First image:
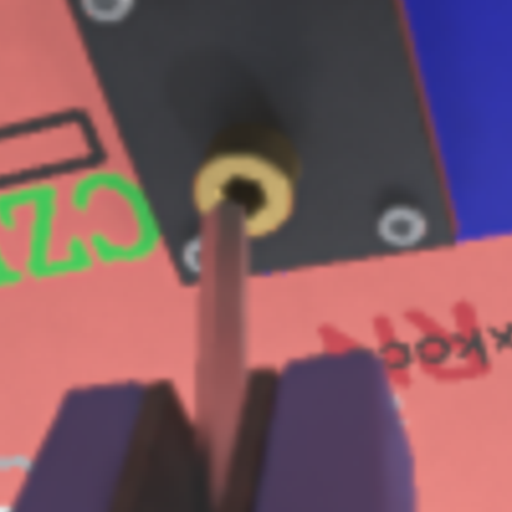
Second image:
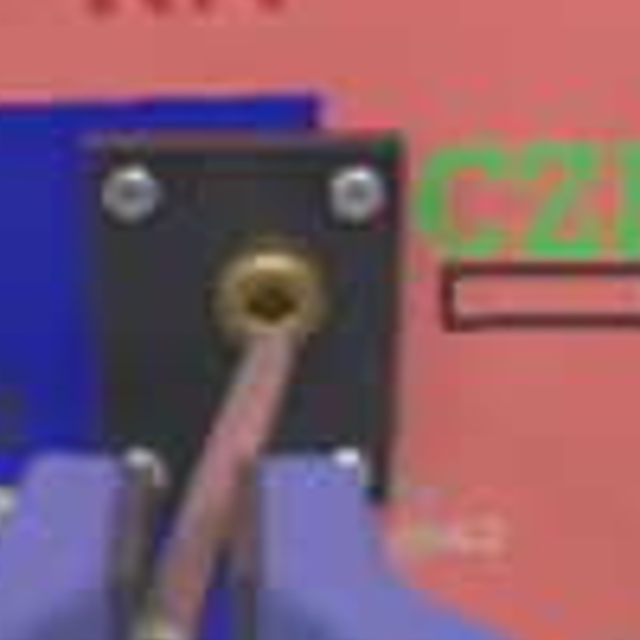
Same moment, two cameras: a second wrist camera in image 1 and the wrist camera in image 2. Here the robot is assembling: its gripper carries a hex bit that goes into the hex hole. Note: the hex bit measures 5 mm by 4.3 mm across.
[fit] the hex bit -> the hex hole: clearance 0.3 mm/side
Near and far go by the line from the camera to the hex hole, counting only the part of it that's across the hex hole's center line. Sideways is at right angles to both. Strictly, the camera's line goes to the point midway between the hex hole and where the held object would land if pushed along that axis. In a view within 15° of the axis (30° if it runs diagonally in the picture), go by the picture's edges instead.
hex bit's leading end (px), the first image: (224, 217)
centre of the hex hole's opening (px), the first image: (242, 196)
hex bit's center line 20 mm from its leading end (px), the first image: (222, 333)
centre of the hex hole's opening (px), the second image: (271, 307)
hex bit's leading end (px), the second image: (273, 350)
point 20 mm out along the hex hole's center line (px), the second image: (274, 390)
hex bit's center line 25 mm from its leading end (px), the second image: (228, 467)
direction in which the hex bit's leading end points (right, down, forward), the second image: [0.18, -0.46, 0.87]
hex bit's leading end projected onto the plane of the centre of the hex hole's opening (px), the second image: (272, 324)
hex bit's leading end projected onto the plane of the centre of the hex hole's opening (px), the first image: (235, 182)

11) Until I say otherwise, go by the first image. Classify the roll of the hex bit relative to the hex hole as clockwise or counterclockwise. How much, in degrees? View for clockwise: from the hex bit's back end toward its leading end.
Unclear from this view: somewhere between 16° clockwise and 18° counterclockwise. I'd look again from closer, or from another side.

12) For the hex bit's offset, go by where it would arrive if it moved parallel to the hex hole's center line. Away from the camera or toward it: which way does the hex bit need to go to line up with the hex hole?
away

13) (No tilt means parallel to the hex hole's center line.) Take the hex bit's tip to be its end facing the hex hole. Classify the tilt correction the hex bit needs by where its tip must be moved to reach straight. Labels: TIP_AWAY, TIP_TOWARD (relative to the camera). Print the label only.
TIP_TOWARD

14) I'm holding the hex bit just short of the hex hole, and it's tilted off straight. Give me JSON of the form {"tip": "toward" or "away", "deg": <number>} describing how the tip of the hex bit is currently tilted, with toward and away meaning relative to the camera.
{"tip": "away", "deg": 6}

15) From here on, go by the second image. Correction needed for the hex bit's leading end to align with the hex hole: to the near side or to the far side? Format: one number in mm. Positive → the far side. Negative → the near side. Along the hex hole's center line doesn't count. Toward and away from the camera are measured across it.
-2.0

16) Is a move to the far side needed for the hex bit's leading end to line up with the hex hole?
no
